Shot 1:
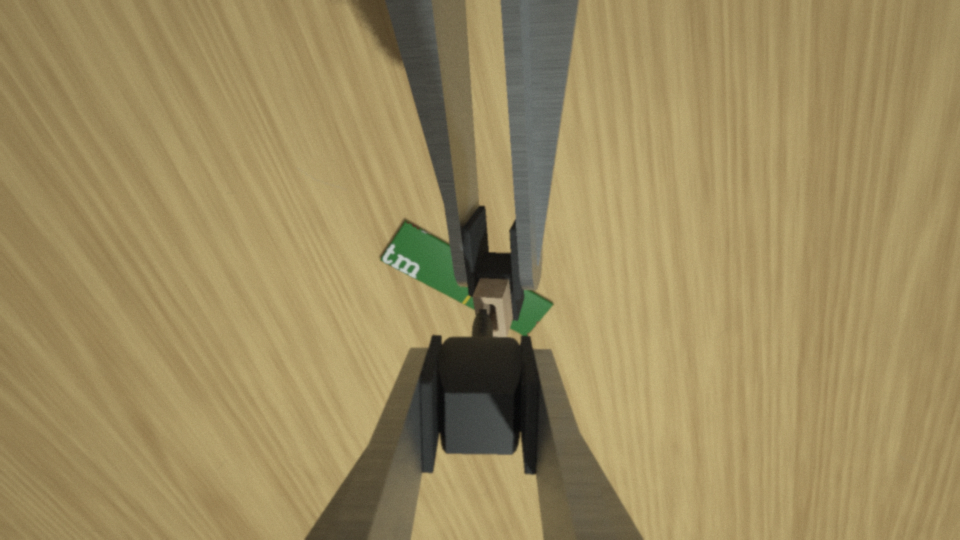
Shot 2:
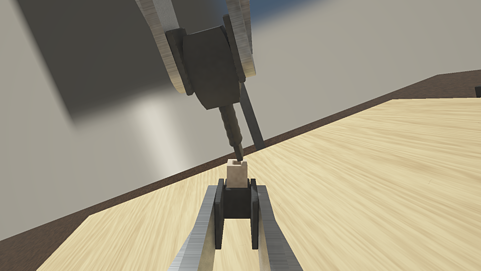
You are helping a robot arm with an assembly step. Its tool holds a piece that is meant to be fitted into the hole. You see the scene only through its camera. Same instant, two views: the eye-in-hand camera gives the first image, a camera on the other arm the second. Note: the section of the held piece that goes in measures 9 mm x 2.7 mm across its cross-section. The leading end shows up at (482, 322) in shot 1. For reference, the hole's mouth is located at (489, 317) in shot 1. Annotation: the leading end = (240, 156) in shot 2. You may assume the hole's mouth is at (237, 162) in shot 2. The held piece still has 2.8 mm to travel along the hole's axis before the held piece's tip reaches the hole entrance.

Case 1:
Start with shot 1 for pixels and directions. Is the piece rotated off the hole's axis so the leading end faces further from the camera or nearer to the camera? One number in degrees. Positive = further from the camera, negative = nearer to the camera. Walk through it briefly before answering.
If it were straight, the piece would be seen about 42° from end-on
It's seen about 21° from end-on
Its back end leans 42 - 21 = 21° nearer to the camera, so its leading end points further from the camera
Final answer: 21
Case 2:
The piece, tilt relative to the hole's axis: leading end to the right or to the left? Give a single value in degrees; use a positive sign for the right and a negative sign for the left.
-7
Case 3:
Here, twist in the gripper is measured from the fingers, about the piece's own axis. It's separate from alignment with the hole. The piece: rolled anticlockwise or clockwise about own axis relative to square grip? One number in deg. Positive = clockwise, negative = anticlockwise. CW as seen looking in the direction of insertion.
0
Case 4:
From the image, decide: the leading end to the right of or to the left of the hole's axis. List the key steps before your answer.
Leading end at (482, 322), hole at (489, 317)
Gap along the axis ≈ 2.8 mm
Pushed straight in, it lands at (484, 316)
Its miss has a component of 5.2 px to the left
Scale that way ≈ 3.23 px/mm
Offset = 5.2 / 3.23 = 1.6 mm
Final answer: left
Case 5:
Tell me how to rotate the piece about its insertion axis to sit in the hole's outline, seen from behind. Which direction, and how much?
Counterclockwise, 4 degrees
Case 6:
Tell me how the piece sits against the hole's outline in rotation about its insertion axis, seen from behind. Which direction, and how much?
Clockwise, 4 degrees
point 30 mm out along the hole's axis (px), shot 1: (464, 389)
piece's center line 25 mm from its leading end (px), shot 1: (481, 357)
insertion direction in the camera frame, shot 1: [0.24, -0.56, 0.79]
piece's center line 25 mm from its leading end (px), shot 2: (226, 107)
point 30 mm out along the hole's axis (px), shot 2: (237, 97)
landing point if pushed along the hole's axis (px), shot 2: (240, 162)
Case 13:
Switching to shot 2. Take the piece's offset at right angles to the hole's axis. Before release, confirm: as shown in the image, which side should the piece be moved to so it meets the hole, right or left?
Left
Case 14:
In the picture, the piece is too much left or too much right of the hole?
Too much right
